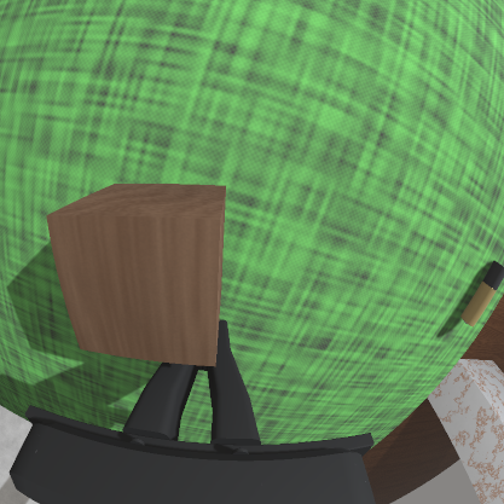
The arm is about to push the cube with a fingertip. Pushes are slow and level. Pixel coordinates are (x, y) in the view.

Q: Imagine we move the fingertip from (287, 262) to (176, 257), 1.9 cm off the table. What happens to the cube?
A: It slides along with almost no turn.

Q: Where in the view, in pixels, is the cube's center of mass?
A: (153, 262)
